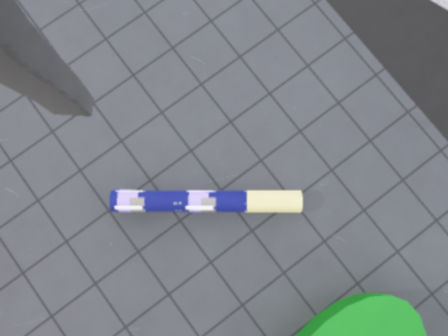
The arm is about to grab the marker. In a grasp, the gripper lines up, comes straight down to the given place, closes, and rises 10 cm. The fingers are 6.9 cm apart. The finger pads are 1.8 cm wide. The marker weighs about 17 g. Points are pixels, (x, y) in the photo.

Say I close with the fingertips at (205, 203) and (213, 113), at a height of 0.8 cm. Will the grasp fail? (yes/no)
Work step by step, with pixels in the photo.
Way in: a finger hits the marker at (194, 200).
Answer: yes
